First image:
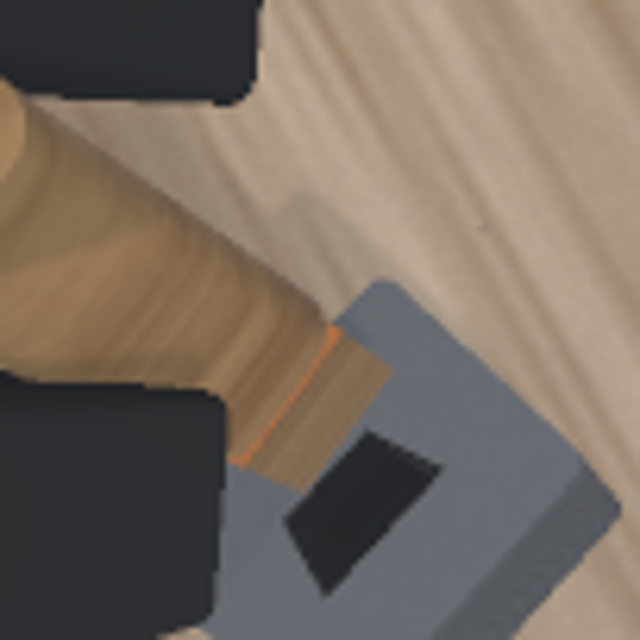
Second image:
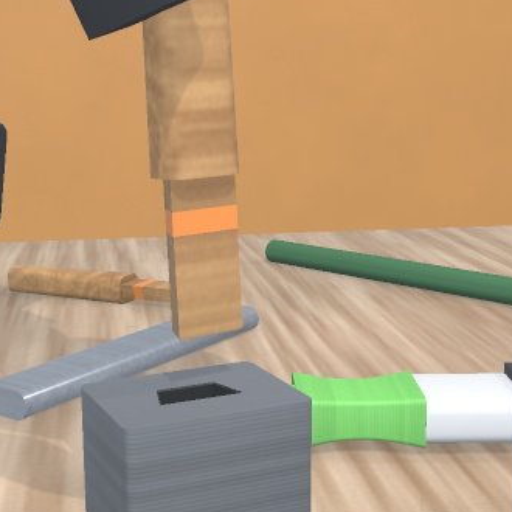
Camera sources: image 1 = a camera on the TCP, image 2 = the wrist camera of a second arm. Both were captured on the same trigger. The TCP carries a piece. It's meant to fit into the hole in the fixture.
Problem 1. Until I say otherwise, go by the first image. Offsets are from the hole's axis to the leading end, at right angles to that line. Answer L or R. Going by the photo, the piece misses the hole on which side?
L
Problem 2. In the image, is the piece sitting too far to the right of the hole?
No
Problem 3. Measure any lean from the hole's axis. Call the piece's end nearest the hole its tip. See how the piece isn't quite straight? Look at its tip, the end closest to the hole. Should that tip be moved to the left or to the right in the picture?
Left
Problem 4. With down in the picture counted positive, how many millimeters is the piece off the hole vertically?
-4.4 mm
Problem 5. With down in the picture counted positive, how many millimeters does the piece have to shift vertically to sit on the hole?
4.4 mm
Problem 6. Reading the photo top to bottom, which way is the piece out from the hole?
Toward the top
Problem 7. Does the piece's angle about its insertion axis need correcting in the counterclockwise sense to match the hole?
No.
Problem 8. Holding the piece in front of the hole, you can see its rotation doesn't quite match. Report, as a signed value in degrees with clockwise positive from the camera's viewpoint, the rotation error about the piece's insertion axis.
-7 degrees
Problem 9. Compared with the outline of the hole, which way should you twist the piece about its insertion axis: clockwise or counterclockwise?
Twist it clockwise.
